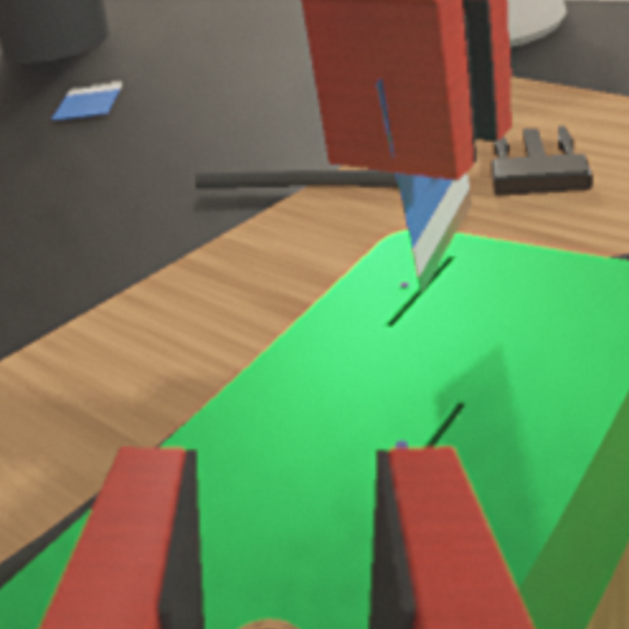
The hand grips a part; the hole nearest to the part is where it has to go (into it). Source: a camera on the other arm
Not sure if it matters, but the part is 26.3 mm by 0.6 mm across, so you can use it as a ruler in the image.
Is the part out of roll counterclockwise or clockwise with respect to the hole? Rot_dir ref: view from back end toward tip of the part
counterclockwise

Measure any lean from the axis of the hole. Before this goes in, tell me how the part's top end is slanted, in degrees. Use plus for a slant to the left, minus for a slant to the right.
+5°

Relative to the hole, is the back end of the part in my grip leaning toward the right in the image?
No

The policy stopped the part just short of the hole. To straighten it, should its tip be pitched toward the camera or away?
Its tip should be pitched toward the camera.

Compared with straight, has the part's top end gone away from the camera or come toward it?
Toward

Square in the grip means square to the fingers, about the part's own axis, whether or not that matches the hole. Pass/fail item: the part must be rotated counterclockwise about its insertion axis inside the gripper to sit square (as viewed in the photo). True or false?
False

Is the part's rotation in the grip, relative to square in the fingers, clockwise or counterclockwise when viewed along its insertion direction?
Counterclockwise

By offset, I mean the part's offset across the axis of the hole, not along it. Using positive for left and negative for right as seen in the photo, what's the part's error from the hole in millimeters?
-5.3 mm

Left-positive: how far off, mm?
-5.3 mm
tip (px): (447, 246)
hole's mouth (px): (421, 289)
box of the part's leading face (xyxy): [420, 206, 470, 291]
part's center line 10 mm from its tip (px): (439, 203)
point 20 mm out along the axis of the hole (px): (414, 195)
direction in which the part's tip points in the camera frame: [0.23, 0.82, 0.53]
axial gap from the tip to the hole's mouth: 10.6 mm
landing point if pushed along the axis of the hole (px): (450, 296)
